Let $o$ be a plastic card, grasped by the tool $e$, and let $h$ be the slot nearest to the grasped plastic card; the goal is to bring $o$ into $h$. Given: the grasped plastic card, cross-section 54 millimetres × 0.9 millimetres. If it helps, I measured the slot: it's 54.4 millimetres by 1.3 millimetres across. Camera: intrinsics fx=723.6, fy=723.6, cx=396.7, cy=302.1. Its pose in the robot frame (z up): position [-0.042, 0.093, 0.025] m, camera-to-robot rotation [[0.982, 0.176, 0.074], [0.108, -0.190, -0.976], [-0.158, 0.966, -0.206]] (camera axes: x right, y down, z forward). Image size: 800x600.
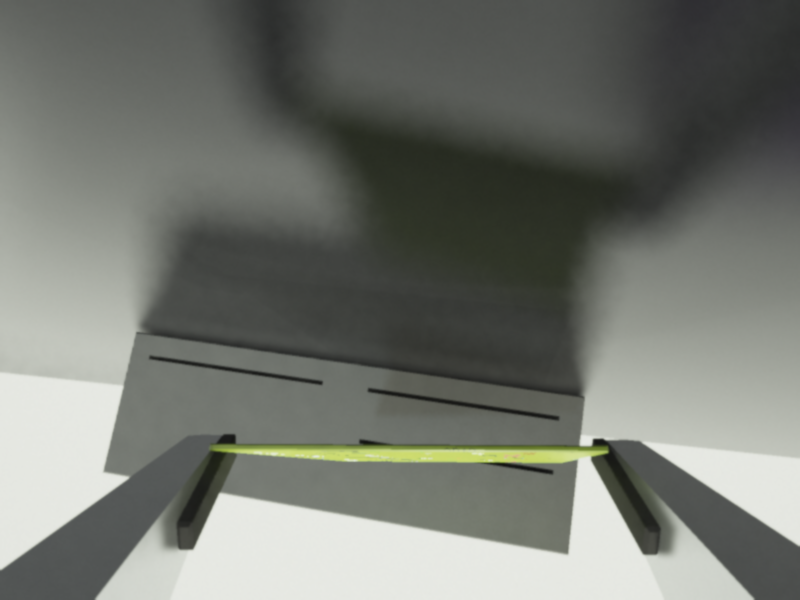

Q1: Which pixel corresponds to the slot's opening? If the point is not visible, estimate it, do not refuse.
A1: (454, 456)
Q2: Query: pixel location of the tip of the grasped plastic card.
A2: (450, 459)
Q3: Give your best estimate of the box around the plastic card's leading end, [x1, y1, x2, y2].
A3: [349, 457, 555, 462]
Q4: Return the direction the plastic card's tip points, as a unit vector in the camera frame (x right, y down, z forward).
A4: [0.15, 0.23, 0.96]
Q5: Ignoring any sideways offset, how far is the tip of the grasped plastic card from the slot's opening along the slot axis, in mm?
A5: Can't tell exactly when looking along the axis: about 14 to 35 mm. A look from the side would settle it.
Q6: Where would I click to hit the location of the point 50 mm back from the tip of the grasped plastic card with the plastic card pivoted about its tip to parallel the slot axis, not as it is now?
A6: (436, 455)
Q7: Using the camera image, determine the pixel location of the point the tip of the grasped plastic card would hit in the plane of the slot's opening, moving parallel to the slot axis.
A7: (454, 461)
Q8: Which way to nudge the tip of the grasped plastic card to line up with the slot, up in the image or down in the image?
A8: up
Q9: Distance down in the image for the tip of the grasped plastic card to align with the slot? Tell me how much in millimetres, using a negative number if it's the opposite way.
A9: -1.2
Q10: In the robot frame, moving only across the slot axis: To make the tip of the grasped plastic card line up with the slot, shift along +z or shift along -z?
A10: -z
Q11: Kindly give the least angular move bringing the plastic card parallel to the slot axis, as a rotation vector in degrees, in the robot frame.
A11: [0, 0, -2]
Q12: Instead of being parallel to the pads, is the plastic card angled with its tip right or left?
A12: right
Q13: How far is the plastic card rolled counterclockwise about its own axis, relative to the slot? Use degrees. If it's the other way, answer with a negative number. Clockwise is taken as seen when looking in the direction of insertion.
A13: 9
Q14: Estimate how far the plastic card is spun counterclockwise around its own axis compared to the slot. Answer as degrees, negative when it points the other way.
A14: 9
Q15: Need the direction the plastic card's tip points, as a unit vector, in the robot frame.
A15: [0.26, -0.97, 0.00]
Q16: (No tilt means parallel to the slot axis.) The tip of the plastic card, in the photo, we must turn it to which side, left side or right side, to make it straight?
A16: left
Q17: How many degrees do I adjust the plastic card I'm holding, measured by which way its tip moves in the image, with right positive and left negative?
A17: -2°
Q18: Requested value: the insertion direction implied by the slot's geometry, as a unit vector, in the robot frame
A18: [0.23, -0.97, 0.00]
